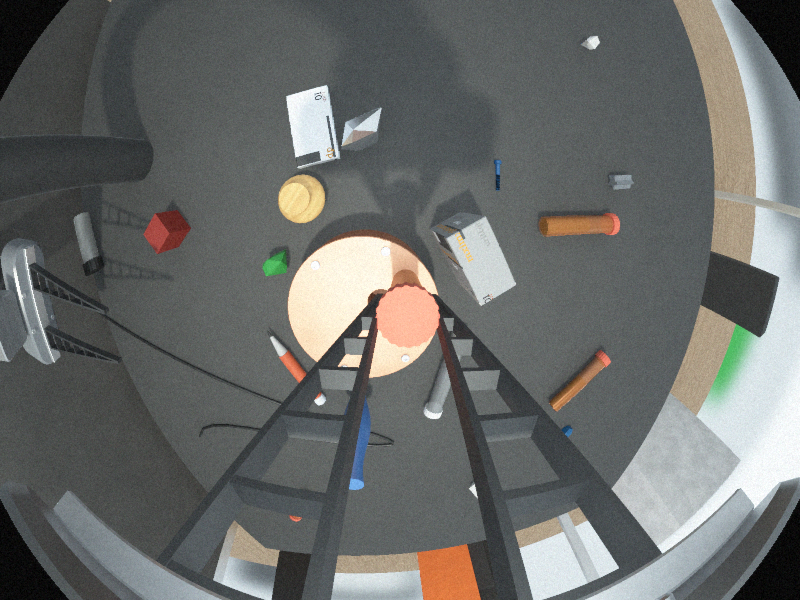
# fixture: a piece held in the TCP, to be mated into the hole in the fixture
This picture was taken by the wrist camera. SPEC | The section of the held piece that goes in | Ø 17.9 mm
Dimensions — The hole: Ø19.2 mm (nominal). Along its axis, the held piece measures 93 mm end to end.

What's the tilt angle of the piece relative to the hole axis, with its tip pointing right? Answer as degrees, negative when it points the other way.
4
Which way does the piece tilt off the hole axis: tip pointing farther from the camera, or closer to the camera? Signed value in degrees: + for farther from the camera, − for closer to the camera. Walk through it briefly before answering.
If it were straight, the piece would be seen about 17° from end-on
It's seen about 7° from end-on
Its tail end leans 17 - 7 = 10° closer to the camera, so its tip points farther from the camera
Answer: 10
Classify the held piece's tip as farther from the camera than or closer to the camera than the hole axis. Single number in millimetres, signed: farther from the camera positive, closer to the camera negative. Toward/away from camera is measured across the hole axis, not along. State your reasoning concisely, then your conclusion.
Tip at [405, 282], hole at [381, 302]
Gap along the axis ≈ 3.3 mm
Pushed straight in, it lands at [405, 281]
Its miss has a component of 16.7 px closer to the camera
Scale that way ≈ 1.38 px/mm
Offset = 16.7 / 1.38 = 12.1 mm
Answer: -12.1
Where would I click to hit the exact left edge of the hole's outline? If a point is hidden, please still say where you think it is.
[367, 304]
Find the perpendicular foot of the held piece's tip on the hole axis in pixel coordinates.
[381, 303]
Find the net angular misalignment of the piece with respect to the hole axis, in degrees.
10
